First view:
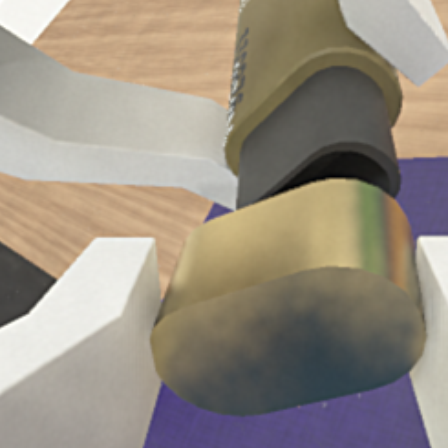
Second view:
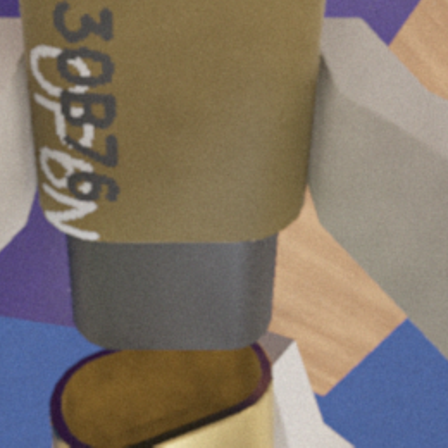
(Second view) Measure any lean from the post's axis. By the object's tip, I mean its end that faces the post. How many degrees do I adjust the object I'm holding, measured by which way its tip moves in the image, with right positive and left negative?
3°
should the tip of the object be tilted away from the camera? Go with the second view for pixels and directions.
no
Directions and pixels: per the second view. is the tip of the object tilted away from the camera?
yes
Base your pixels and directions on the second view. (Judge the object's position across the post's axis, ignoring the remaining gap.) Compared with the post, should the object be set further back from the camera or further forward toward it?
Further back
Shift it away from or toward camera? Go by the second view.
Away
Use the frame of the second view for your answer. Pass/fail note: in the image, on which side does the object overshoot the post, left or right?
Left
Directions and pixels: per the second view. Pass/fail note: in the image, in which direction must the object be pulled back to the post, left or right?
Right
